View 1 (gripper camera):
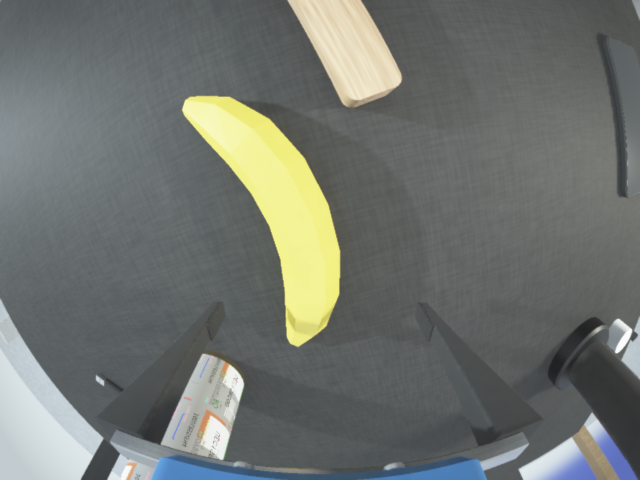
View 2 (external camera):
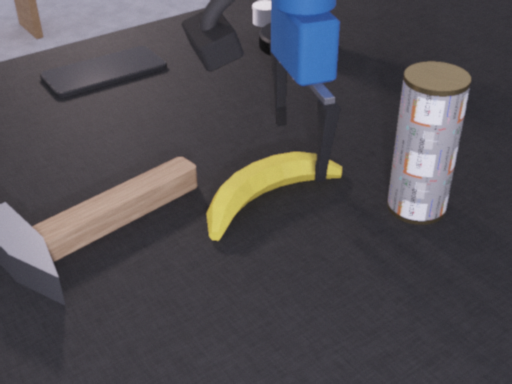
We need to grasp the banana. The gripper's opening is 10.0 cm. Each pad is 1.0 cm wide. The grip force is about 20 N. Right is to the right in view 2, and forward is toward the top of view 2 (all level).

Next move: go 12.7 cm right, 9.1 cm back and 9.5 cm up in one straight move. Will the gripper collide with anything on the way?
Yes.
